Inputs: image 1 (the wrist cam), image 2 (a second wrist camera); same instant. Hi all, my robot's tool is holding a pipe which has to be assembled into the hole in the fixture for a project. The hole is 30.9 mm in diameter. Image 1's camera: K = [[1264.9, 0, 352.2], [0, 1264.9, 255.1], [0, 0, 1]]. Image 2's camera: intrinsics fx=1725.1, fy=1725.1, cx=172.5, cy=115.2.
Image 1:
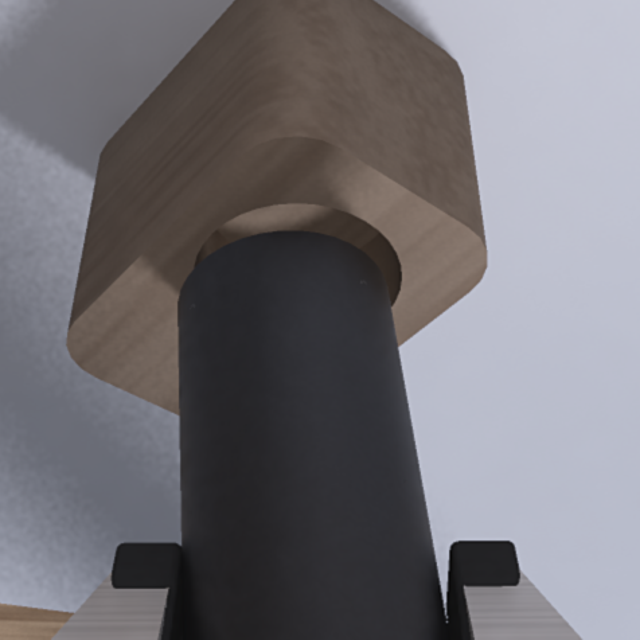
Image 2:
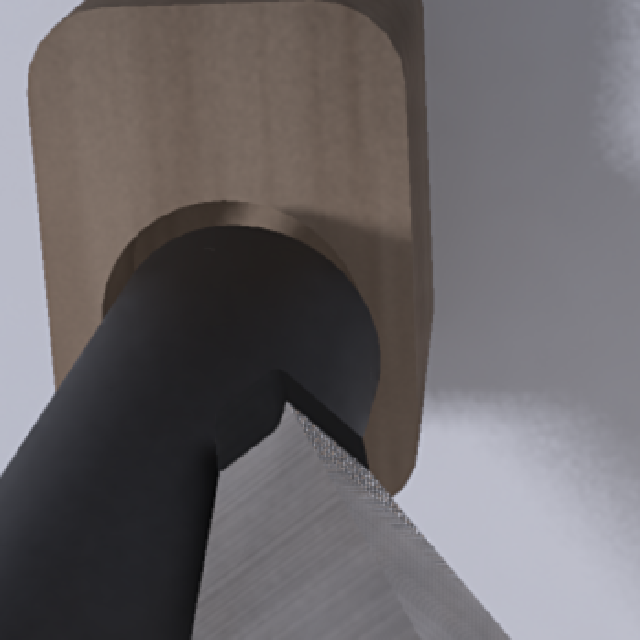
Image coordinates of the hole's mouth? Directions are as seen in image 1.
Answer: [297, 279]
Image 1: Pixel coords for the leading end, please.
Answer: [283, 306]
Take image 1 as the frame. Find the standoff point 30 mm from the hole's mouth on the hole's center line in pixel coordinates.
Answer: [295, 445]
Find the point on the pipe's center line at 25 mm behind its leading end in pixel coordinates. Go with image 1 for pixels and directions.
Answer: [297, 448]
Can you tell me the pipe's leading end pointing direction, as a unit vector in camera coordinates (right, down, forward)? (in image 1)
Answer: [-0.11, -0.70, 0.70]
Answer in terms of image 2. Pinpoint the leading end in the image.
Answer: [244, 351]
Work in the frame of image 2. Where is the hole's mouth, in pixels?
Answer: [232, 327]
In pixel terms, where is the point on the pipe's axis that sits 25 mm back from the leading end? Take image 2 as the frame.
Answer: [192, 464]
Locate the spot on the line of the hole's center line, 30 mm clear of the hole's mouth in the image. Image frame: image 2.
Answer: [186, 442]
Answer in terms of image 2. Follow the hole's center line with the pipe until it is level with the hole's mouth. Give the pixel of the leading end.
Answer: [253, 327]
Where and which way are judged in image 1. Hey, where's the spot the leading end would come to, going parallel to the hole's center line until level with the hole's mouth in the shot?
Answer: [284, 272]
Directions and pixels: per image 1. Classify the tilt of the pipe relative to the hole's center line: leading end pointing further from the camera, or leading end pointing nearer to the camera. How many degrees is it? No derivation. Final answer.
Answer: 0°
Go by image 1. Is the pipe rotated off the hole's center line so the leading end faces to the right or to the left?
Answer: Left
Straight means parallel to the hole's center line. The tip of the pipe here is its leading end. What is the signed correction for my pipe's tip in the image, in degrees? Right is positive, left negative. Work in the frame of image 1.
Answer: 5°
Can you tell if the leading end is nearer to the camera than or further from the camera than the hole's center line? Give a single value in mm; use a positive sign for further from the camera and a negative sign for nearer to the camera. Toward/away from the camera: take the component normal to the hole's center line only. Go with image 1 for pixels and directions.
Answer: -1.5
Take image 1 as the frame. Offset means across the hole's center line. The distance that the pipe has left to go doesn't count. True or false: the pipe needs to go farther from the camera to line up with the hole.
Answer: True
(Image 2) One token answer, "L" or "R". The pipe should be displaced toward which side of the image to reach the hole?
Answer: L
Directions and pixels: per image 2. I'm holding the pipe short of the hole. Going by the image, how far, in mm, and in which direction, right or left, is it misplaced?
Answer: 2.3 mm, right
